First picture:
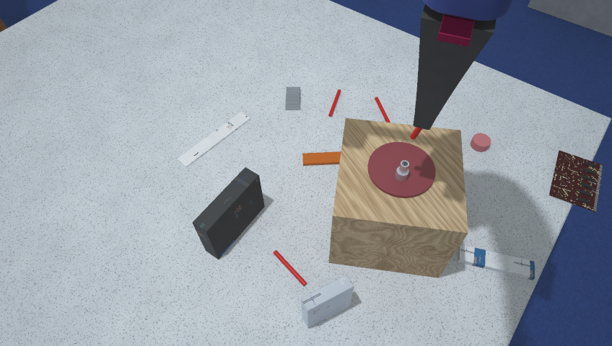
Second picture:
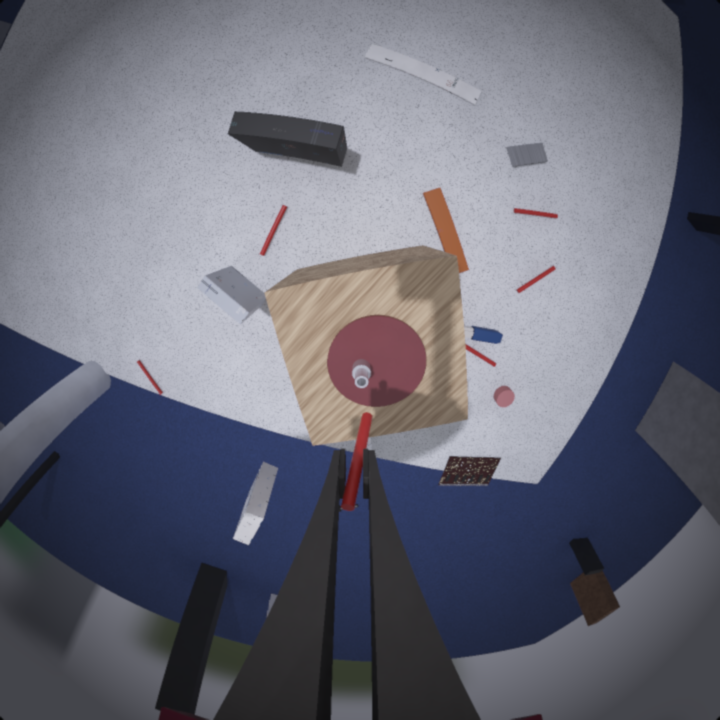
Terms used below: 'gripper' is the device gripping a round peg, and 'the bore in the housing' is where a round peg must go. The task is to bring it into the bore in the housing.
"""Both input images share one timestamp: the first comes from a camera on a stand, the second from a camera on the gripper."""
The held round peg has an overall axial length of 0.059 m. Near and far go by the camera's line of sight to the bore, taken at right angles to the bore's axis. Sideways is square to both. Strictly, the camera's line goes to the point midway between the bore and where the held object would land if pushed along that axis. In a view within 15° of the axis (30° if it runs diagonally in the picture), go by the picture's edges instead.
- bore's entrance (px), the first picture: x=404, y=163
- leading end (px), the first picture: x=413, y=136
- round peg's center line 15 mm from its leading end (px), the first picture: x=418, y=129
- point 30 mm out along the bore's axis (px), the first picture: x=410, y=145
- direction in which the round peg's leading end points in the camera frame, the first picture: [-0.09, 0.39, 0.92]
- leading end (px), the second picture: x=367, y=416
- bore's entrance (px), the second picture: x=361, y=382
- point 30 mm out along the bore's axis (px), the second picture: x=361, y=405
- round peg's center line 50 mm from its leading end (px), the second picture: x=351, y=490
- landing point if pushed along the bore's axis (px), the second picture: x=366, y=382
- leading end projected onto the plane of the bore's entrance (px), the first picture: x=405, y=161
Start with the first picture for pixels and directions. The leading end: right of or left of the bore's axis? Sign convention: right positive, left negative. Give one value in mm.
0
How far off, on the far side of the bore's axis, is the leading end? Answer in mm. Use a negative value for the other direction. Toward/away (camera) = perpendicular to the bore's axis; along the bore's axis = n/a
+3
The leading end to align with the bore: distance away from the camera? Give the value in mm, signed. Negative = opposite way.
-3
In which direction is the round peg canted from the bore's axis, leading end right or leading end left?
left
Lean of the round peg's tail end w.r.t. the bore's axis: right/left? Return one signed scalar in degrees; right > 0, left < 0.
+10
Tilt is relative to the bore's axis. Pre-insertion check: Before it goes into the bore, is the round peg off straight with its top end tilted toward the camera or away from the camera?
Its top end is tilted 9° toward the camera.
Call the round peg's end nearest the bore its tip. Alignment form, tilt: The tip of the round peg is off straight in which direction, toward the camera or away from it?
The tip is off straight by 9° away from the camera.
